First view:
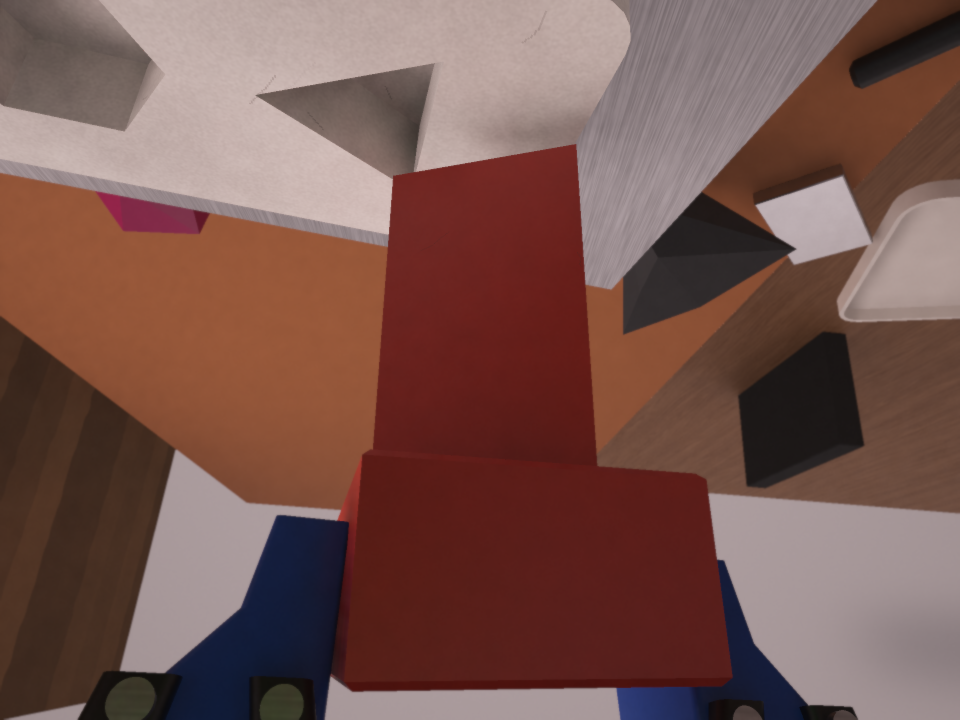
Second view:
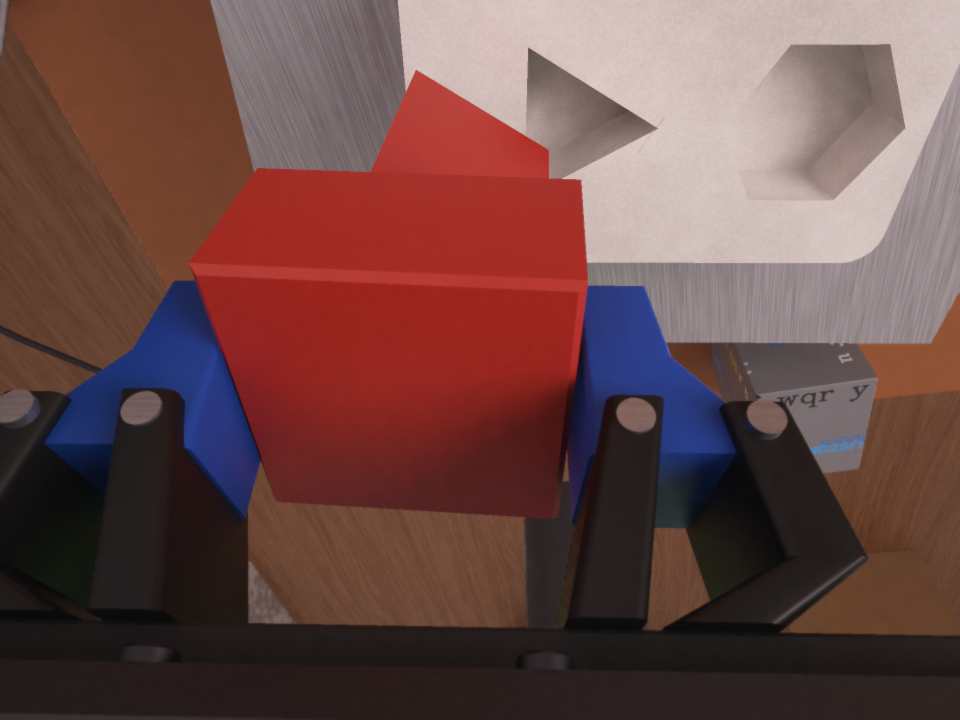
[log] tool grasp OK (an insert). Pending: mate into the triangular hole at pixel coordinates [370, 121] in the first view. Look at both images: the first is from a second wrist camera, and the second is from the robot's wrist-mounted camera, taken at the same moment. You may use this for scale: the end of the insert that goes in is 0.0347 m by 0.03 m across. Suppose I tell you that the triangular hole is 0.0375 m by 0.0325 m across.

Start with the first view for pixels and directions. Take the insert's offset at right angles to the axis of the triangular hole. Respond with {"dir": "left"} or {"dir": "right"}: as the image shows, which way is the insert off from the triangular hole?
{"dir": "right"}
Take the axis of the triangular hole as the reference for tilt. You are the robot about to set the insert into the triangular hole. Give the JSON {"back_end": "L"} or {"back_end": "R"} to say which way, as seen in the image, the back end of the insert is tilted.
{"back_end": "R"}
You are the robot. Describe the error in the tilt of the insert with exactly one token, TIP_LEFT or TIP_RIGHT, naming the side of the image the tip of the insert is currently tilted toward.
TIP_LEFT
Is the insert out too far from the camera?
Yes
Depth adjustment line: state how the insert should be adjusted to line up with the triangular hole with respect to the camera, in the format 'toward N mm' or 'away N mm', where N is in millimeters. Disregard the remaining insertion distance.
toward 3 mm
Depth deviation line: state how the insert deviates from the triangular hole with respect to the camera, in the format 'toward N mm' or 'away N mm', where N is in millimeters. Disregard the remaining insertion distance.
away 3 mm
